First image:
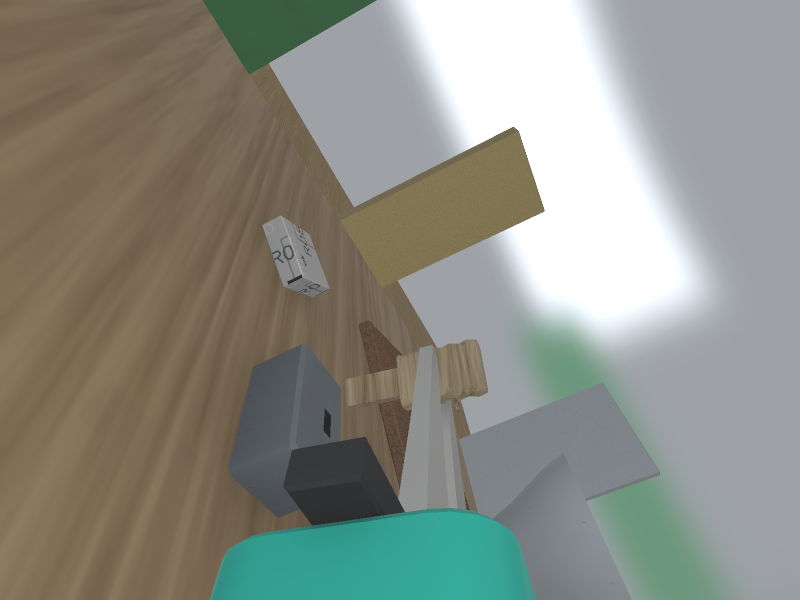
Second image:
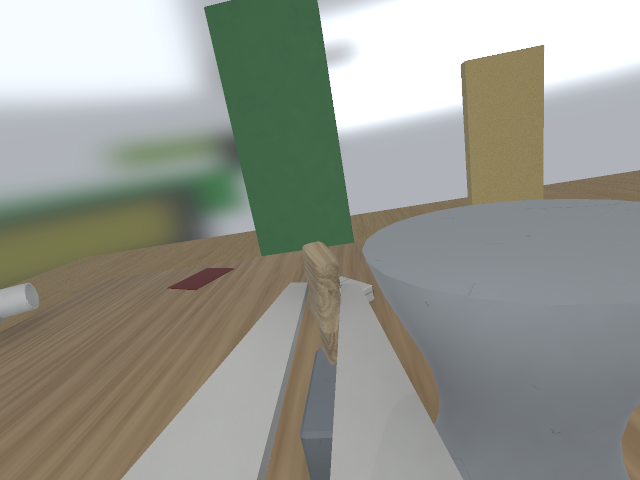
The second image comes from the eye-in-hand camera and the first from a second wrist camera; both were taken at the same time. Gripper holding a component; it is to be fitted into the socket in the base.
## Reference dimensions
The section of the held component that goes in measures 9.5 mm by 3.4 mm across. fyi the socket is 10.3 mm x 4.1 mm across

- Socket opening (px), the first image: (327, 422)
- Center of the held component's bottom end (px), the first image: (348, 394)
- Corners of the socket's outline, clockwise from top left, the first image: (324, 408), (330, 415), (330, 437), (323, 430)
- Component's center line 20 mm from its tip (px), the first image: (404, 382)
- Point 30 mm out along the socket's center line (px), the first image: (405, 389)
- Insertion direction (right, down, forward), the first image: [-0.90, 0.41, 0.17]
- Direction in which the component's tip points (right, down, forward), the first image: [-0.93, 0.24, 0.26]
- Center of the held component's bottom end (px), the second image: (330, 355)
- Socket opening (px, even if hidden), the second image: (352, 383)
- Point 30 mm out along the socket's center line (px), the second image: (340, 315)
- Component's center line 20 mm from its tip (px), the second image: (325, 315)
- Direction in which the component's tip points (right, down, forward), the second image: [0.10, 0.90, 0.42]
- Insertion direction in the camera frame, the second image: [0.17, 0.95, 0.25]
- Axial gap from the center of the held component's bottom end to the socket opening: 12.1 mm
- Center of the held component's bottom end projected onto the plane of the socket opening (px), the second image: (335, 381)
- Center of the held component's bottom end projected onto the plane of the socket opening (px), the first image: (317, 407)

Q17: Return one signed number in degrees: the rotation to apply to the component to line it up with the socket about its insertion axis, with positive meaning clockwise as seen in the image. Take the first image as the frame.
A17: 25.0

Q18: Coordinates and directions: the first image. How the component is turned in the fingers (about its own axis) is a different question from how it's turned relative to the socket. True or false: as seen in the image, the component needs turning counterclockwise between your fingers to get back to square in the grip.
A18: False

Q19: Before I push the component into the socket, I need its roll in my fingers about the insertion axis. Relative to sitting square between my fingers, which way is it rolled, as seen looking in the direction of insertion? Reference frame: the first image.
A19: Counterclockwise

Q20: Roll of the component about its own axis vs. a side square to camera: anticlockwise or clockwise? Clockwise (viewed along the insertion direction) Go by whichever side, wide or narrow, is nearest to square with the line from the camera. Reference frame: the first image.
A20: Clockwise

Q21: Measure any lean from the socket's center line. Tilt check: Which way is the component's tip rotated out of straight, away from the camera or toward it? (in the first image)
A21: The tip is rotated 4.1° away from the camera.

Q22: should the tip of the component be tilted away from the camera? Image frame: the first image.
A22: no

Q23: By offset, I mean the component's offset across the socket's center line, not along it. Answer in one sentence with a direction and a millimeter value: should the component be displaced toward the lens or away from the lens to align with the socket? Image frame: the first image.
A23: It should be displaced 3.3 mm away from the lens.

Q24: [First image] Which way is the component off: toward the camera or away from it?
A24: Toward the camera, 3.3 mm.
